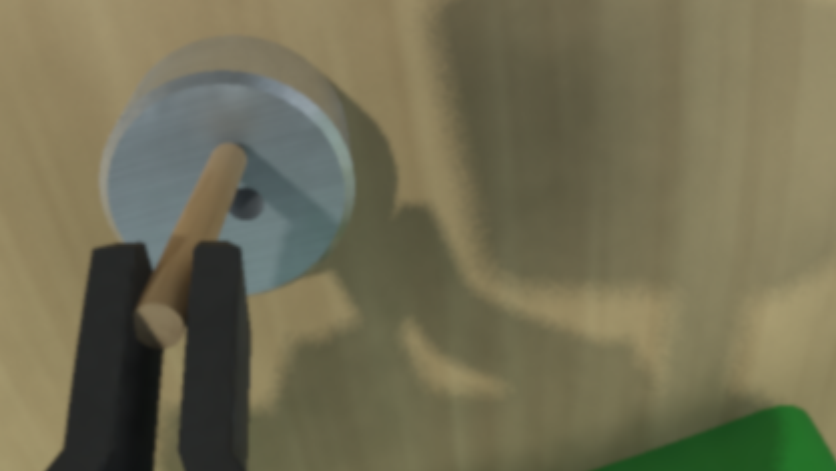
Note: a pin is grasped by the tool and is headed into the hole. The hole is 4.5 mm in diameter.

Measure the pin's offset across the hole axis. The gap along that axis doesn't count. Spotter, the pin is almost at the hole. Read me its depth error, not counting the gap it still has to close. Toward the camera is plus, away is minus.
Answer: +6.4 mm
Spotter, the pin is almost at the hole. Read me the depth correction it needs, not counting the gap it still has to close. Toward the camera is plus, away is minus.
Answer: -6.4 mm
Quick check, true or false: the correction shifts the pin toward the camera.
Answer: False
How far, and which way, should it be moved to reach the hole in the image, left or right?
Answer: 2.7 mm right
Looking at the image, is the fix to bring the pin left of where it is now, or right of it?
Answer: The fix is to bring it right.
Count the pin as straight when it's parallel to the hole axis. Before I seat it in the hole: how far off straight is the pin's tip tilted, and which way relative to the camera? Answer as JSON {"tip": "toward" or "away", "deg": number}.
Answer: {"tip": "away", "deg": 3}
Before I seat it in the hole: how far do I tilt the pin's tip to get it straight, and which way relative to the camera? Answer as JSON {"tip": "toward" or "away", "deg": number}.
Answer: {"tip": "toward", "deg": 3}
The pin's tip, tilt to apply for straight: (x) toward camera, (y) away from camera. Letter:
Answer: x
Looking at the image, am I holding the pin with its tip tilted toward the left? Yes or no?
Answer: No
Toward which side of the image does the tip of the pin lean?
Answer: Right
